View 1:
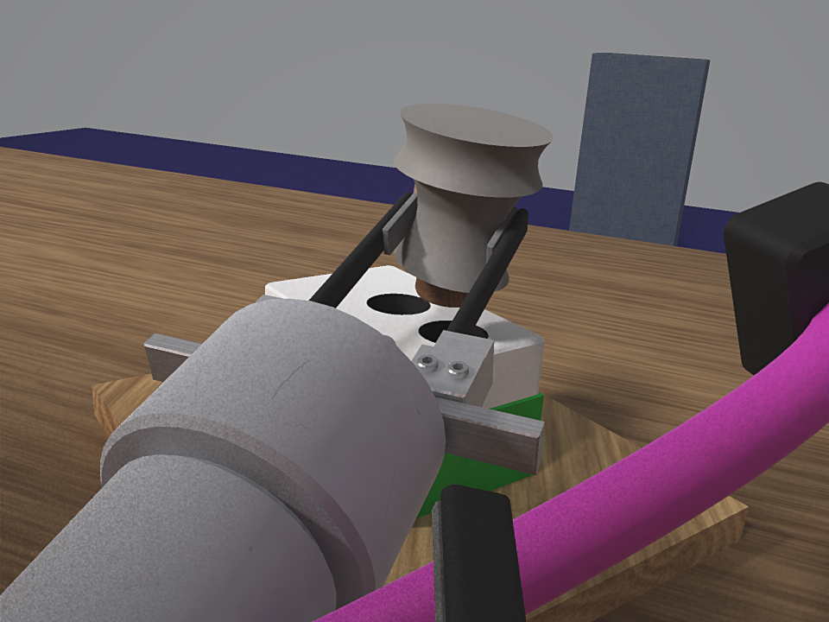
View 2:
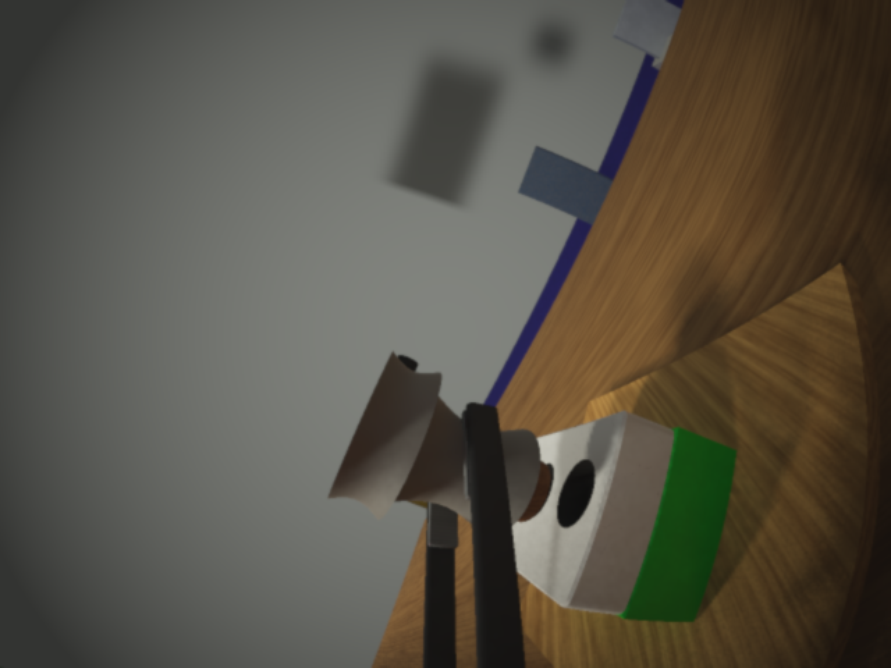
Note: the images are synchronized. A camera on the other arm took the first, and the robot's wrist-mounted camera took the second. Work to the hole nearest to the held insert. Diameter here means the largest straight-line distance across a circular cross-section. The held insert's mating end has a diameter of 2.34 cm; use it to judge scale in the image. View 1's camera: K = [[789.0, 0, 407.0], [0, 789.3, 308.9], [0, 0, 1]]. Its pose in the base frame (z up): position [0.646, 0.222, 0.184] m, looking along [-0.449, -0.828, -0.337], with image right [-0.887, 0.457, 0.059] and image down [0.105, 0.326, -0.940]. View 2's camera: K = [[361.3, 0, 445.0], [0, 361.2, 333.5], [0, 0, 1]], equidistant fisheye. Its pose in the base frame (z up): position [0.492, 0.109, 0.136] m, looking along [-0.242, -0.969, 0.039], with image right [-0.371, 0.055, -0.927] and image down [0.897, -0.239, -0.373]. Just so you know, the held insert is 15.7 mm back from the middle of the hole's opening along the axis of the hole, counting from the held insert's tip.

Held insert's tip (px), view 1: [445, 293]
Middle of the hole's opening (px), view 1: [453, 332]
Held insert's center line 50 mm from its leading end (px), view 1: [469, 162]
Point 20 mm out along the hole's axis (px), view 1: [457, 282]
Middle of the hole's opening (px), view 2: [574, 493]
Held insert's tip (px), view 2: [531, 491]
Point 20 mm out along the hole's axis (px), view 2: [526, 477]
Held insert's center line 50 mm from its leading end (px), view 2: [399, 441]
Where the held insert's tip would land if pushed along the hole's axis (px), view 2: [569, 503]
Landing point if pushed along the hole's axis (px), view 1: [442, 333]
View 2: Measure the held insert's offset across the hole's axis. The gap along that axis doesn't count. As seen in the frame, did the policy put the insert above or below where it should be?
Below
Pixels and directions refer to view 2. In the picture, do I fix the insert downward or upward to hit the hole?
Fix it upward in the picture.
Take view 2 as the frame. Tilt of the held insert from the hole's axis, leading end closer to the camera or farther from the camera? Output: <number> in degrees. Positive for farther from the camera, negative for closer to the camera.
8.4
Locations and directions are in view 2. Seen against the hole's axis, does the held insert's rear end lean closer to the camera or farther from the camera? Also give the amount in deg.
Closer, 8.4°
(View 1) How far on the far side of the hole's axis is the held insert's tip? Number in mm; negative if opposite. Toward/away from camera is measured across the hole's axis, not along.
-1.4
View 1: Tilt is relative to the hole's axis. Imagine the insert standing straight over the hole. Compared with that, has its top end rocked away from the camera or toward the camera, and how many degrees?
Toward the camera, 6.5 degrees.
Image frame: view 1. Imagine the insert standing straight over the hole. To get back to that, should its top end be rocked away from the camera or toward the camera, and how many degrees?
Away from the camera, 6.5 degrees.
